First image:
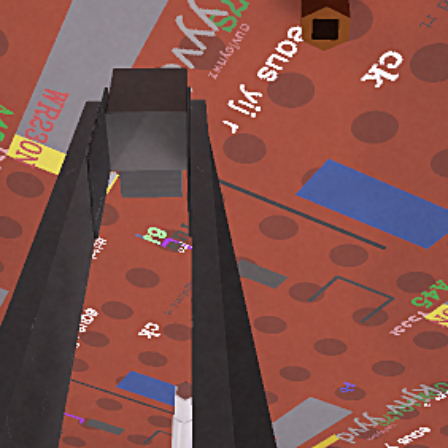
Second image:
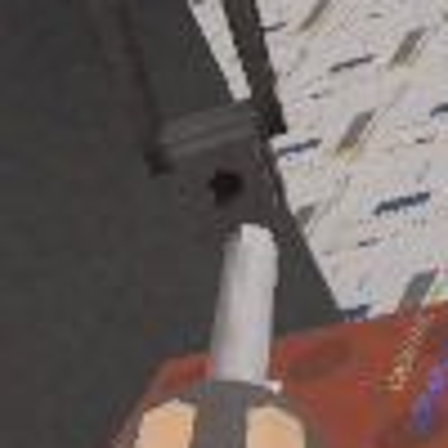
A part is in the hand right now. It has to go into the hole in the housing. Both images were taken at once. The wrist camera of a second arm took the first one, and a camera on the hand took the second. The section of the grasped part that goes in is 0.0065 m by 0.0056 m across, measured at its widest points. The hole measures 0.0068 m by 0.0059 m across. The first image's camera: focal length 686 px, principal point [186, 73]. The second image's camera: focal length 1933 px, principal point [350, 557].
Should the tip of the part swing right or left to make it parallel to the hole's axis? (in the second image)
Left
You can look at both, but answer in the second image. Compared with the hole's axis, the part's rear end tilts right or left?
Left
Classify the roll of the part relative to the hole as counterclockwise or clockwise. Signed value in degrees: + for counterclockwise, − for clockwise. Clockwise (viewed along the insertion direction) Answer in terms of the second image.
+1
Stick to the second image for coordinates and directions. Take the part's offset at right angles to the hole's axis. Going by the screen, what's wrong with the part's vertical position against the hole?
It's high
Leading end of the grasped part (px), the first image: [185, 390]
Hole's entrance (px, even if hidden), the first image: [153, 176]
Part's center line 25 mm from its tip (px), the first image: [182, 442]
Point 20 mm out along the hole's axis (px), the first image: [157, 239]
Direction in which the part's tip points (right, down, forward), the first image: [0.03, -0.85, -0.53]
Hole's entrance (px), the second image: [226, 189]
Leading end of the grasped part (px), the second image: [252, 246]
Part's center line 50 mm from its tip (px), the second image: [235, 379]
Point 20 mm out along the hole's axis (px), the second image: [226, 219]
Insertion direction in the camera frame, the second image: [-0.06, -0.41, 0.91]
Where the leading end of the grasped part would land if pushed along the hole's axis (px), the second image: [245, 133]
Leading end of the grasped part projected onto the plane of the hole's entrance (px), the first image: [178, 198]
